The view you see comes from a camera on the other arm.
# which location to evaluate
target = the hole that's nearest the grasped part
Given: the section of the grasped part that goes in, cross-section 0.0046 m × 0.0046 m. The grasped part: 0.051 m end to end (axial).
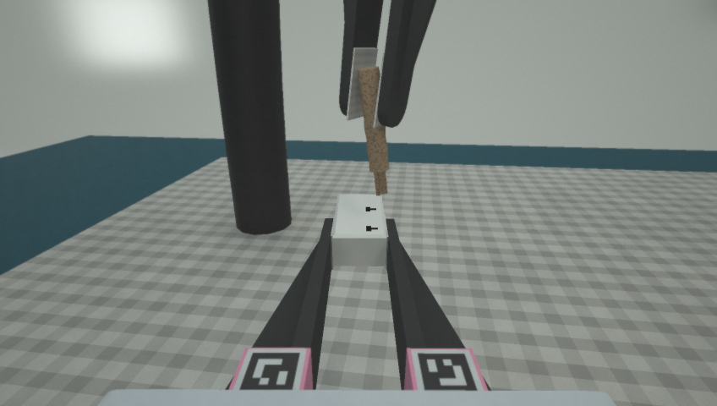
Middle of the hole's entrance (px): [372, 228]
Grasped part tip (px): [382, 193]
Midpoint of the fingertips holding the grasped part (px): [371, 120]
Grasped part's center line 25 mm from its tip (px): [375, 136]
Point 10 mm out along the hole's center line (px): [372, 208]

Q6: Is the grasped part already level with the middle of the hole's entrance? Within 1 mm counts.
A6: No
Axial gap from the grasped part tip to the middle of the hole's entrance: 18 mm
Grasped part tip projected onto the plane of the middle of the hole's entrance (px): [380, 229]
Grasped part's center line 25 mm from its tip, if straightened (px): [384, 135]

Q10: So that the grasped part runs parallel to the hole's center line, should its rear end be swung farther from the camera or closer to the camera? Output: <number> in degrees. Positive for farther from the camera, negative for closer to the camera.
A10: 0

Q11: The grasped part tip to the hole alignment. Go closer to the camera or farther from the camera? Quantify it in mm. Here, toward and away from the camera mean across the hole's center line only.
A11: 0 mm

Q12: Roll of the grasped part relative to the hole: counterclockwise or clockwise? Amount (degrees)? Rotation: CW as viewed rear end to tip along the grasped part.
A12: Unclear from this view: somewhere between 36 degrees clockwise and 7 degrees counterclockwise. I'd look again from closer, or from another side.
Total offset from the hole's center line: 4 mm
